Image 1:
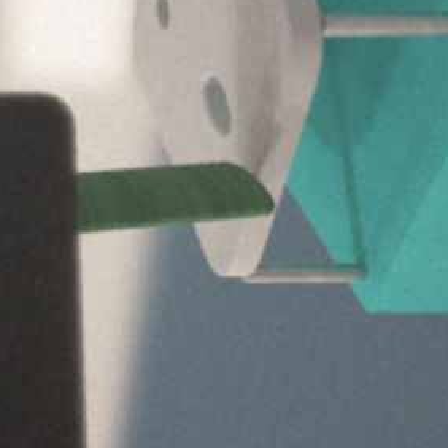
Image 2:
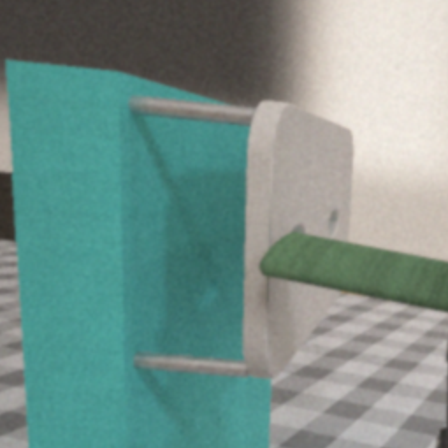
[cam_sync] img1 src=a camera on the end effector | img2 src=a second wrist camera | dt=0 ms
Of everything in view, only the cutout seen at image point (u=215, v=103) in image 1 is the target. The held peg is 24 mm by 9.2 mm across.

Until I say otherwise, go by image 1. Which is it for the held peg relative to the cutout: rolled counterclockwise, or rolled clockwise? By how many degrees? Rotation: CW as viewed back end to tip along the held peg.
Counterclockwise, 15°
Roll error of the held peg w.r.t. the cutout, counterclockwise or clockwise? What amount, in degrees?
Counterclockwise, 15°
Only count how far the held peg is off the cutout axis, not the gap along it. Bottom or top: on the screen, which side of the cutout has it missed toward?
bottom
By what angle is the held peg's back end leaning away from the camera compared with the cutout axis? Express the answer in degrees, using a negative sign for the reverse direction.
-12
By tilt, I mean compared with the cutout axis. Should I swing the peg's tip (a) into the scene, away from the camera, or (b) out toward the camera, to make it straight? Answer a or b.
b
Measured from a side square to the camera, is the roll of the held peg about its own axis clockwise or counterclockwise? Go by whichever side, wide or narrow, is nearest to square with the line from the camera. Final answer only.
Clockwise
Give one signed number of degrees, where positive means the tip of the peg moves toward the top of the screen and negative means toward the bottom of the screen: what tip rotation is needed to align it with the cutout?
-3
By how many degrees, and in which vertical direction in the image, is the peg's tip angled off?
3° up
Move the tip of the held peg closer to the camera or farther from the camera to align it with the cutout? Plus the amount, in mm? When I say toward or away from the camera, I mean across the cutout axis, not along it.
Farther, 27.6 mm
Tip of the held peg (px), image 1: (246, 186)
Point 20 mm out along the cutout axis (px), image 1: (144, 103)
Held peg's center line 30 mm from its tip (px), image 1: (123, 197)
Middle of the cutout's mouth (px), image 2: (296, 243)
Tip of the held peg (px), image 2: (277, 252)
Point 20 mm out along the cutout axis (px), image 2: (357, 249)
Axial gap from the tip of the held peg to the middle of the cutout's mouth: 2.4 mm
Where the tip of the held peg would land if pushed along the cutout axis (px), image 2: (268, 251)
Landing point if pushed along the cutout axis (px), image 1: (256, 186)
